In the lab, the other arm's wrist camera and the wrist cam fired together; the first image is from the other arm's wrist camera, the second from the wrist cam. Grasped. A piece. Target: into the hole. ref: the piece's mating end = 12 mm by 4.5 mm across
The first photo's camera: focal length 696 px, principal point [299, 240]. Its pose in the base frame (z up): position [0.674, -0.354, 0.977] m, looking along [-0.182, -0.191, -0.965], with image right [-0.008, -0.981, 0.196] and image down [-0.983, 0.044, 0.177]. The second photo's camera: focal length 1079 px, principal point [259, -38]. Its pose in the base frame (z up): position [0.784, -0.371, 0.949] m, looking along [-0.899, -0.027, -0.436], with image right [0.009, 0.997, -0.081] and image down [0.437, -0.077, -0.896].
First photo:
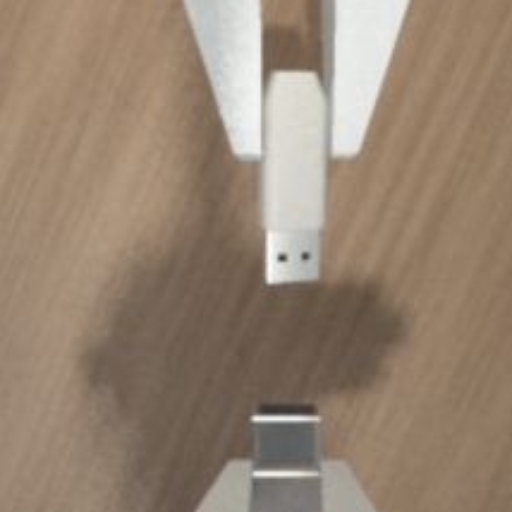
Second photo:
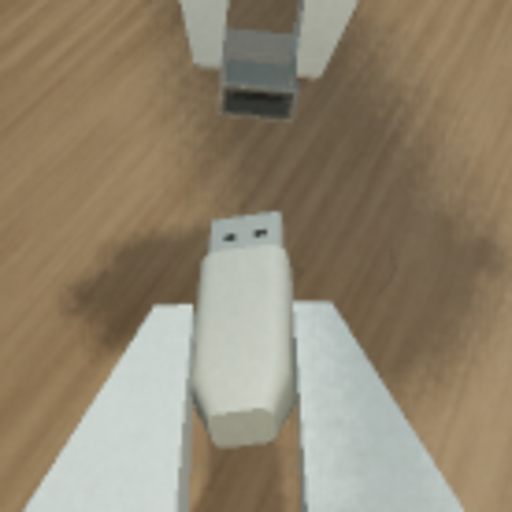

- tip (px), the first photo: [290, 279]
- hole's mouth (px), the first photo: [287, 410]
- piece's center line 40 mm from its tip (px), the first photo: [293, 95]
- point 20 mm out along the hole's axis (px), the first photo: [286, 324]
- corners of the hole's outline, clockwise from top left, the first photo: [259, 405], [314, 405], [315, 415], [258, 415]
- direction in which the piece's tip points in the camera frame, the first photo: [-0.01, 0.97, 0.25]
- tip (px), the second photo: [247, 226]
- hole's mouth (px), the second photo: [257, 103]
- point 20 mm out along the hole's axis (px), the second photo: [257, 162]
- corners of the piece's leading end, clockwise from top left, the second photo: [211, 220], [280, 210], [284, 231], [216, 241]
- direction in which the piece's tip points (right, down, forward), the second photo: [0.01, -0.37, 0.93]
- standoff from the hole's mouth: 27.8 mm
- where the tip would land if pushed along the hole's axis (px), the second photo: [248, 137]
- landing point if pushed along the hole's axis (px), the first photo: [291, 394]
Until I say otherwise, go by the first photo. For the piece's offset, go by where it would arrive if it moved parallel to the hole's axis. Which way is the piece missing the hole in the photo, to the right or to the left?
It's missing it to the right.
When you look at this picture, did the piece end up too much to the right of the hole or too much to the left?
right
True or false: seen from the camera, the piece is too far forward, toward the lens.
False
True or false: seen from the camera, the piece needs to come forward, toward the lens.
True
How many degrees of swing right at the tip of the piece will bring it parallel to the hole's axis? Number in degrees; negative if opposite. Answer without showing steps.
1
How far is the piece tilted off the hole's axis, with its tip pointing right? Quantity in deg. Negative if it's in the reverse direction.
-1
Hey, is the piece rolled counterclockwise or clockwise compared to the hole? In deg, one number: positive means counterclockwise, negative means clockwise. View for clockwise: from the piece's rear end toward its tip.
17
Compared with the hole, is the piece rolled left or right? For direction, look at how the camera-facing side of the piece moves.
right
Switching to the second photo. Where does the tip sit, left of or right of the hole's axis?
left
